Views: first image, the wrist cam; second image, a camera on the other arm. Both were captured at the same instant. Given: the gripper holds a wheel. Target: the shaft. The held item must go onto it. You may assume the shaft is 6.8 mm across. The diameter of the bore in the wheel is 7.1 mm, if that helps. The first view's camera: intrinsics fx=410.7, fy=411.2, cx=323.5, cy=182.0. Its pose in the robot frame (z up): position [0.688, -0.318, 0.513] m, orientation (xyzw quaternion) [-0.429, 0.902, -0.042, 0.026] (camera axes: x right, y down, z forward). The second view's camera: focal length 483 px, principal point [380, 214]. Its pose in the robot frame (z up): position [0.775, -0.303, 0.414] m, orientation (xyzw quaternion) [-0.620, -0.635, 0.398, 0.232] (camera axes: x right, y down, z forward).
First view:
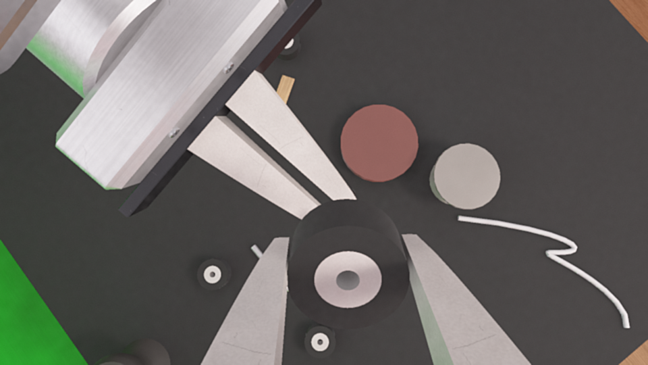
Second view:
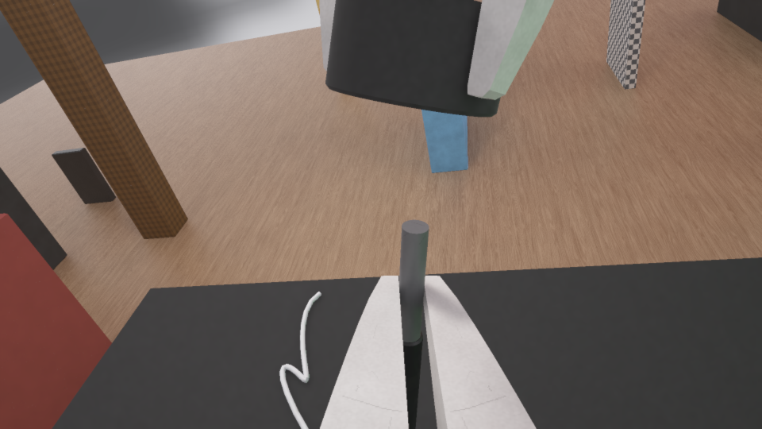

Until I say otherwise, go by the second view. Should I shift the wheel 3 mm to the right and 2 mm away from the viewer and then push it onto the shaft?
No. Swing the wheel's back end 7 degrees to the left and 12 degrees toward the viewer, pivoting on its leading end. Then make that move, and push it straight on.
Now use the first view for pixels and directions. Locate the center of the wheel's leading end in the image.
[345, 246]
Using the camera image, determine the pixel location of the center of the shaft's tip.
[345, 231]
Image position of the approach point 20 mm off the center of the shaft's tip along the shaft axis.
[344, 245]
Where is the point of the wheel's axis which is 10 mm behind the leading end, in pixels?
[346, 263]
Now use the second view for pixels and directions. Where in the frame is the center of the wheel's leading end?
[410, 101]
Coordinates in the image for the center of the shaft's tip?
[415, 226]
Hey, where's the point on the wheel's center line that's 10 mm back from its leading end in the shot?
[418, 52]
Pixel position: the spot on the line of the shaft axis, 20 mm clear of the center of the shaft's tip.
[420, 150]
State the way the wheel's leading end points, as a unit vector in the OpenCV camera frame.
[-0.16, 0.94, 0.29]
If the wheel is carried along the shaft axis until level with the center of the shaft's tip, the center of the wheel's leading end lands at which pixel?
[403, 229]
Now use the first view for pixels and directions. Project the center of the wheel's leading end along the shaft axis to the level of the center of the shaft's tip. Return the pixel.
[347, 224]
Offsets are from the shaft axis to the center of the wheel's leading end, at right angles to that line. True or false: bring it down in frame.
True
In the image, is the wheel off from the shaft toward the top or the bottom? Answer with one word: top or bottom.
top
